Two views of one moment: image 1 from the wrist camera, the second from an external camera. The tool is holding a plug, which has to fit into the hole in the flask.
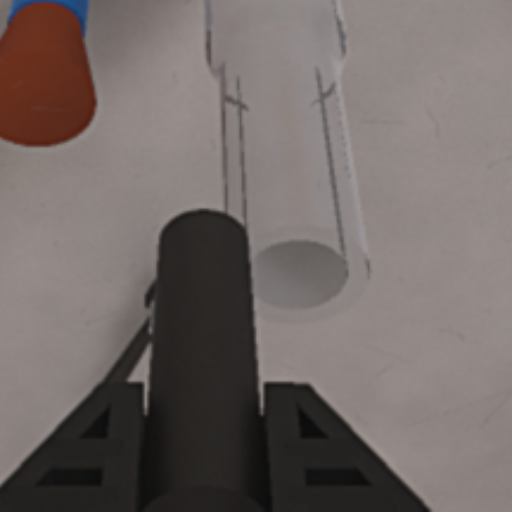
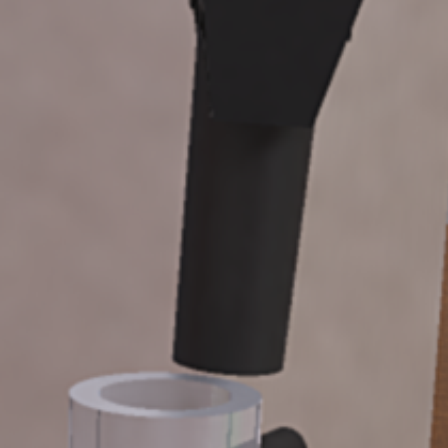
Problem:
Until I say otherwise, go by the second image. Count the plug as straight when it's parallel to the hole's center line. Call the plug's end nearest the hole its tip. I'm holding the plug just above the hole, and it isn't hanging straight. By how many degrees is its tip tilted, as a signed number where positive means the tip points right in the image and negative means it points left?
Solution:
-3°

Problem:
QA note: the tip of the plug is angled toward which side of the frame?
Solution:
Left

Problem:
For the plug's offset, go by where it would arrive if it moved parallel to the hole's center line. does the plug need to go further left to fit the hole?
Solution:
yes

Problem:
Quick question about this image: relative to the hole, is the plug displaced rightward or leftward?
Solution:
It's displaced rightward.

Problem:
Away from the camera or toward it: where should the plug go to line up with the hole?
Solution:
Toward it

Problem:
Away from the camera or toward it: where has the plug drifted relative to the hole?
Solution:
Away from it
